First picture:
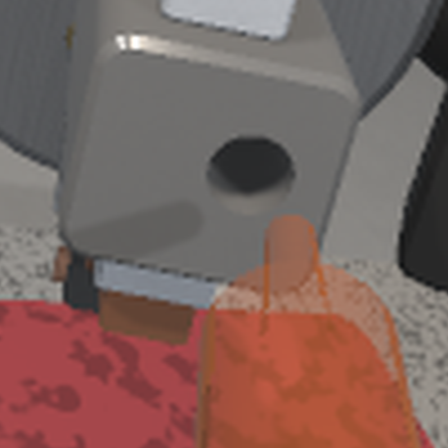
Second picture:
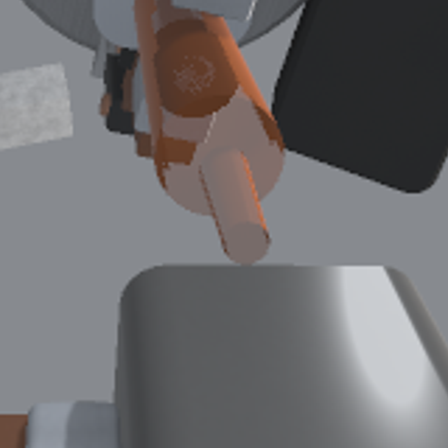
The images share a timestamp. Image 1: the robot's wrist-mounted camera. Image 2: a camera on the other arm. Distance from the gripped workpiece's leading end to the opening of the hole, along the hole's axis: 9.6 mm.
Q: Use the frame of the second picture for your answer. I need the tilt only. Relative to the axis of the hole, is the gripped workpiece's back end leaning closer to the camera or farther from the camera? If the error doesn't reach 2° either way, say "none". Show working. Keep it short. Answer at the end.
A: Leading end at (246, 243)
50 mm back along its center line: (189, 59)
If it were straight, that would be at (182, 27)
The difference has a component of 31.4 px farther from the camera
At about 6.07 px/mm, that's 31.4 / 6.07 = 5.2 mm
Its back end leans asin(5.2 / 50) = 6° that way, so its leading end points closer to the camera
=> Farther
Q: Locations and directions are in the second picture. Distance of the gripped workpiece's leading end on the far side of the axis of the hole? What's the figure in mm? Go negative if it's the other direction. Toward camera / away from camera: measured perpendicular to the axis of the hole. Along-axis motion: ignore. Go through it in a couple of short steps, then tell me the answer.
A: The second picture: leading end at (246, 243), hole at (269, 347)
The first picture: leading end at (290, 237), hole at (250, 175)
Let g be the gap along the axis, d the offset away from the second picture's camera, and s the offset to the right in the second picture
s ≈ 0.6 mm
In the second picture it looks 8.6 mm out along the axis: 0.71 g - 0.71 d = 8.6
In the first picture it looks 2.3 mm across the axis (right is positive): -0.73 d + 0.69 s = 2.3
Solving: g = 9.5 mm, d = -2.6 mm
=> -2.6
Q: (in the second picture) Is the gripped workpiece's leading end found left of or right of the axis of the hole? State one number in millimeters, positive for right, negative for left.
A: 0.6
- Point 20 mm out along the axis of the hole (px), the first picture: (275, 296)
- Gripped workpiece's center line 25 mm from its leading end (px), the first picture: (303, 411)
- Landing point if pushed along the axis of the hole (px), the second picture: (269, 320)
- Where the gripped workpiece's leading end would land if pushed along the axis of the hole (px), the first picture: (277, 183)
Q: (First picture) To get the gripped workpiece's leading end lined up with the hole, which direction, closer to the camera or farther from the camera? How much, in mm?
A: Closer, 1.4 mm
